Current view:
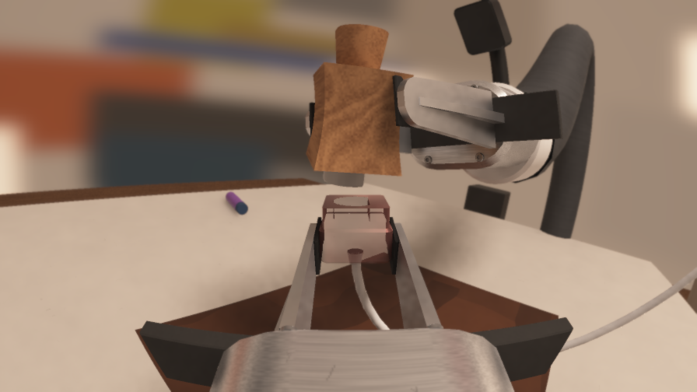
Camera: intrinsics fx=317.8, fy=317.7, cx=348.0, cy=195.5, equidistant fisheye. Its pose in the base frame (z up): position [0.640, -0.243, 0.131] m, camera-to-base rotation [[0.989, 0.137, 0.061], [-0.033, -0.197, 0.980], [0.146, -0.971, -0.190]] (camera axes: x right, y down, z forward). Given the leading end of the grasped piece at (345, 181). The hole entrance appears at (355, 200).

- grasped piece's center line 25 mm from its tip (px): (352, 120)
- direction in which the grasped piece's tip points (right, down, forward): [-0.10, 0.96, 0.25]
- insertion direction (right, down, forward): [0.00, 0.98, 0.20]
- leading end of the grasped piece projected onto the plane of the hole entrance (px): (345, 206)
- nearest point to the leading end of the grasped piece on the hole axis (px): (355, 177)
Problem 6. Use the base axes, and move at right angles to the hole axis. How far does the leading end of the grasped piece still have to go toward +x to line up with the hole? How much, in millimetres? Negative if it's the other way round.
+4.5
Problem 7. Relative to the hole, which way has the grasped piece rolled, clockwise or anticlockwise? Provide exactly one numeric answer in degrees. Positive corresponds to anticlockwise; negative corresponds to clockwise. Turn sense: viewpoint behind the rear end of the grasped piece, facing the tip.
+11
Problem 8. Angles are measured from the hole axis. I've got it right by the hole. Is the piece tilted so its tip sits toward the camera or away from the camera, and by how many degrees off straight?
Tip away from the camera, 3°
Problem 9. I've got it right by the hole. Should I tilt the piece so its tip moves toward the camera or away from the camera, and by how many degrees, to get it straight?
Tip toward the camera, 3°
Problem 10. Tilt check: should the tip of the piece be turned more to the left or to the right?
right
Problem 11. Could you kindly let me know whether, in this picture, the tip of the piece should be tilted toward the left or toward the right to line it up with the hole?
The tip should be tilted toward the right.
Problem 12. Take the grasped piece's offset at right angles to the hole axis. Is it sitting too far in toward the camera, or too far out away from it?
Too far in toward the camera
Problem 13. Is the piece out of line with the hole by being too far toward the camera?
Yes
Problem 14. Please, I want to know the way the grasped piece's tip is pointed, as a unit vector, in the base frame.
[0.05, 0.06, -1.00]
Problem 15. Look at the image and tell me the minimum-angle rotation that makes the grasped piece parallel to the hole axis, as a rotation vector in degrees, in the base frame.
[-3, -6, -1]
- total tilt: 7°
